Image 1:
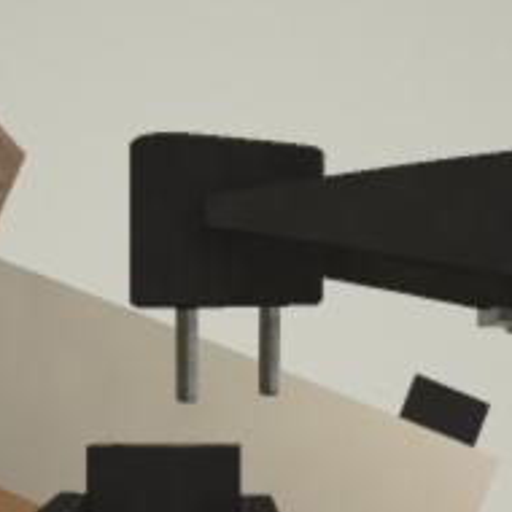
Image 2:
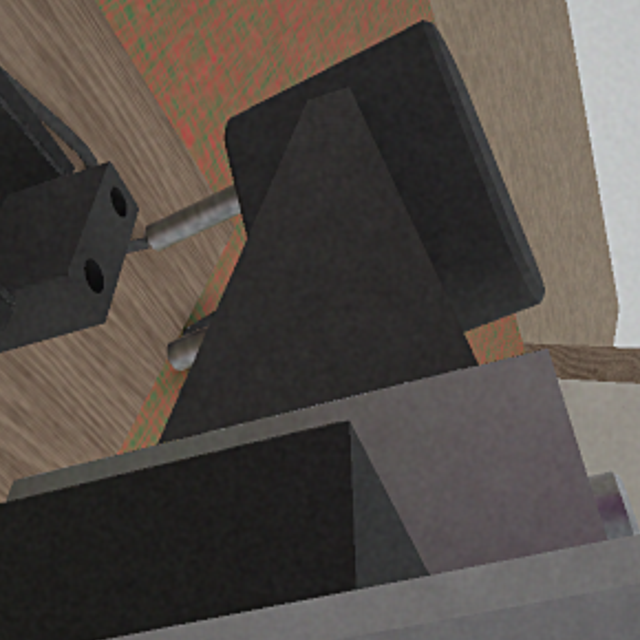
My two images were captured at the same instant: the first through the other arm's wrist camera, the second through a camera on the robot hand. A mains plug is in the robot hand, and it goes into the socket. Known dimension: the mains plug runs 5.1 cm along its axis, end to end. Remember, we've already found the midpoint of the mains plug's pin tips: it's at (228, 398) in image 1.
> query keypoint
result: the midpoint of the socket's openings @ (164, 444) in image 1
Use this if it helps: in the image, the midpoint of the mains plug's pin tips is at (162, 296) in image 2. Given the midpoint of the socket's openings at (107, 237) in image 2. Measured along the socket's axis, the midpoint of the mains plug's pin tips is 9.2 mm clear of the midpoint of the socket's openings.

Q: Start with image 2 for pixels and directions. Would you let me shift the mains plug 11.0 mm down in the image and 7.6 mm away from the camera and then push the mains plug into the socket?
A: Not yet. That move goes the wrong way. Tilt the mains plug's rear end 7.4° down in the image and 5.4° away from the camera, pivoting on its tip. Turn it 30.7° clockwise, as seen from its rear end. Move the mains plug 11.0 mm up in the image and 7.6 mm away from the camera. Then guide it straight in.
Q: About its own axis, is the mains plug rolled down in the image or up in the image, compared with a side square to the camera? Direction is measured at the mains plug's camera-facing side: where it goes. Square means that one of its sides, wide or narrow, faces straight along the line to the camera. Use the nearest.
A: Up
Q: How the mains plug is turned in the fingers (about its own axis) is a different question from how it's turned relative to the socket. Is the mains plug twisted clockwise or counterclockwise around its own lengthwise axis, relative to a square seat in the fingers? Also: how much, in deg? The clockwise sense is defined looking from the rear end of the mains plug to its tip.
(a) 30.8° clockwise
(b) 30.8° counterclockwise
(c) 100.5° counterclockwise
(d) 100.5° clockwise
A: b
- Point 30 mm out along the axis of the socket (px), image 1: (165, 292)
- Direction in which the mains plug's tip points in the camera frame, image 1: [-0.01, 0.99, 0.16]
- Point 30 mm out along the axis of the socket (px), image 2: (285, 182)
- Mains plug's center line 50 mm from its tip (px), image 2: (480, 154)
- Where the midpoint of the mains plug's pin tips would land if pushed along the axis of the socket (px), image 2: (106, 312)
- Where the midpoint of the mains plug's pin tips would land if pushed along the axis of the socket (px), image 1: (228, 443)
